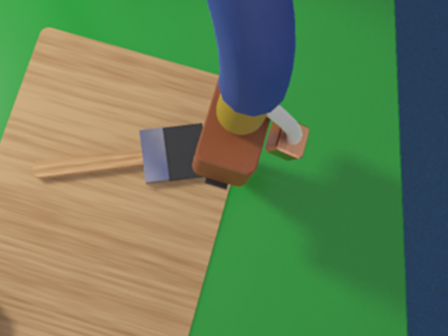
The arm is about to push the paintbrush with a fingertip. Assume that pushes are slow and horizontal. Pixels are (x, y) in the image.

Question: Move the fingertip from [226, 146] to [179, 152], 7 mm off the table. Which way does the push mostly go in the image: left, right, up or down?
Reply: left

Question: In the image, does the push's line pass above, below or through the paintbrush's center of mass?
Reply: Through it

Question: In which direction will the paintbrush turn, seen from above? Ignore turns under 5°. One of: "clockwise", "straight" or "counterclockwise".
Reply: straight
